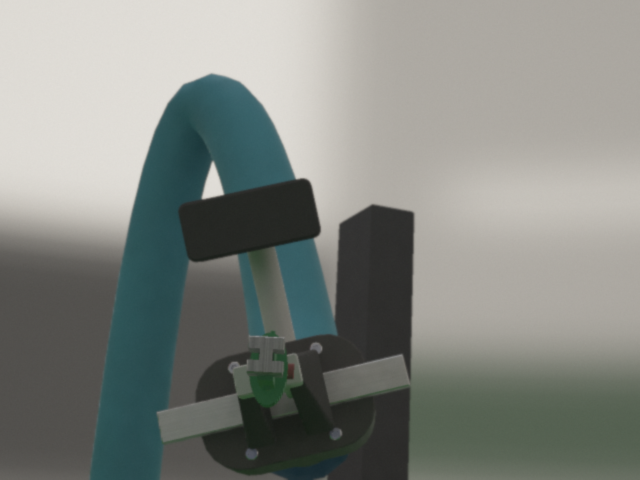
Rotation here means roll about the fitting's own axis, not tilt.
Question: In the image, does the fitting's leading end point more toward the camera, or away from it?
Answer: toward
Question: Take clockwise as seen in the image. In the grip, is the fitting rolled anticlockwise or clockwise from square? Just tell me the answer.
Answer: clockwise
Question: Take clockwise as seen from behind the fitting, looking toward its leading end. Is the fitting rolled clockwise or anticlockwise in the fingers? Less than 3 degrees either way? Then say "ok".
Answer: anticlockwise
